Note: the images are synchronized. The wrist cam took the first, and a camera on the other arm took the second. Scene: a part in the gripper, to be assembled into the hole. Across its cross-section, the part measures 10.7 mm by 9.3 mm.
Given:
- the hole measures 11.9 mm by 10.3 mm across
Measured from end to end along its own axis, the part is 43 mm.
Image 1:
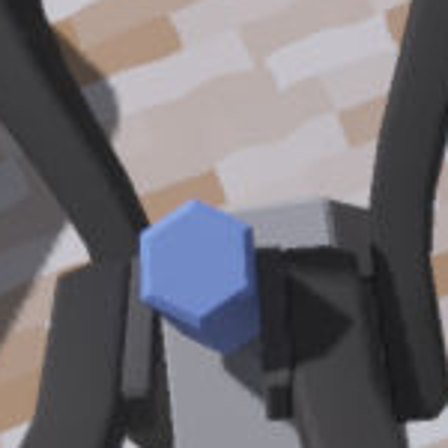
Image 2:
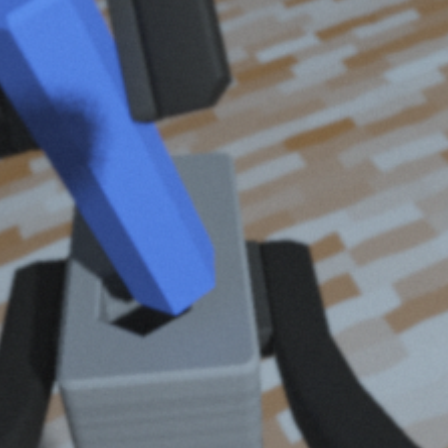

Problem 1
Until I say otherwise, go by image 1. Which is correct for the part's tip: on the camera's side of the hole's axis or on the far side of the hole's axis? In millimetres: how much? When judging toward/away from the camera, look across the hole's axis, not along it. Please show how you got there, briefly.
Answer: Image 1: leading end at (223, 308), hole at (262, 304)
Image 2: leading end at (177, 277), hole at (143, 291)
Let g be the gap along the axis, d the offset away from image 1's camera, and s the offset downward in image 1
s ≈ -0.2 mm
In image 1 it looks 4.6 mm out along the axis: 0.25 g + 0.97 d = 4.6
In image 2 it looks 0.8 mm out along the axis: 0.66 g - 0.08 d + 0.75 s = 0.8
Solving: g = 2.0 mm, d = 4.2 mm
Answer: Far side, 4.2 mm
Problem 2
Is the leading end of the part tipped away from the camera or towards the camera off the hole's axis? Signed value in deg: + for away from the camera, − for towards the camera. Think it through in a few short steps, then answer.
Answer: Leading end at (223, 308)
30 mm back along its center line: (207, 279)
If it were straight, that would be at (132, 322)
The difference has a component of 75.3 px towards the camera
At about 10.38 px/mm, that's 75.3 / 10.38 = 7.3 mm
Its rear end leans asin(7.3 / 30) = 14° that way, so its leading end points away from the camera
Answer: 14
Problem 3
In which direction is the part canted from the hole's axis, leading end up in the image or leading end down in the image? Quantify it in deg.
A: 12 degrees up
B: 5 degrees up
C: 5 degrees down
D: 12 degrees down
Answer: C
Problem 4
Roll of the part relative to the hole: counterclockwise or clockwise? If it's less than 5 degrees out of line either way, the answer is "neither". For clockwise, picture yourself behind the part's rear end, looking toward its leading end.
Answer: neither
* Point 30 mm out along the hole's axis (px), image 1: (183, 316)
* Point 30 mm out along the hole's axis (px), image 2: (112, 83)
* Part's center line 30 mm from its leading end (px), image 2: (77, 95)
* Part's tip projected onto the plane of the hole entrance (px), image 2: (179, 289)
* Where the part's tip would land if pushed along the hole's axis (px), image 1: (228, 308)
